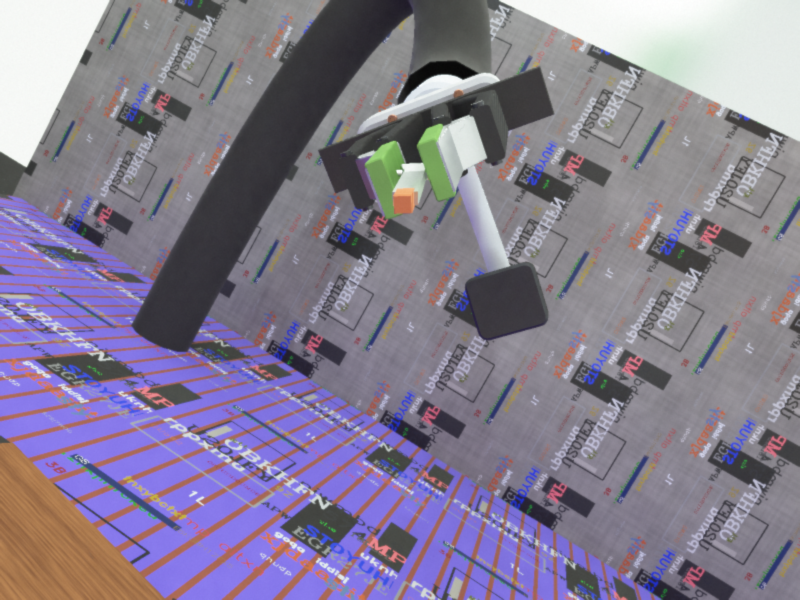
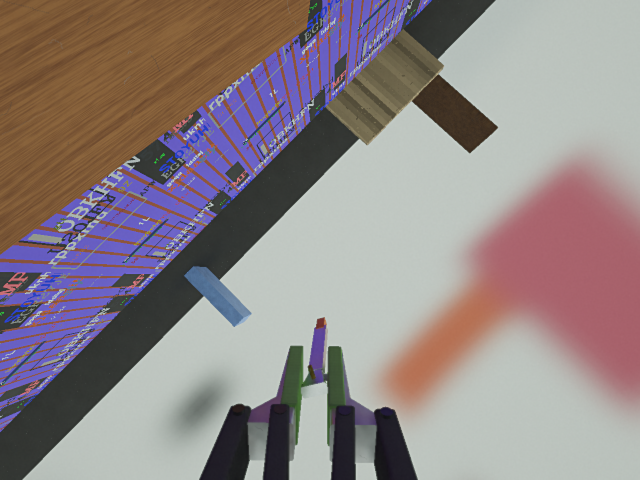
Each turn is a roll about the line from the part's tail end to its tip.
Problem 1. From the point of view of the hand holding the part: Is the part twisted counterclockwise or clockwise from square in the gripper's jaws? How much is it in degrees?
counterclockwise, 17.4°
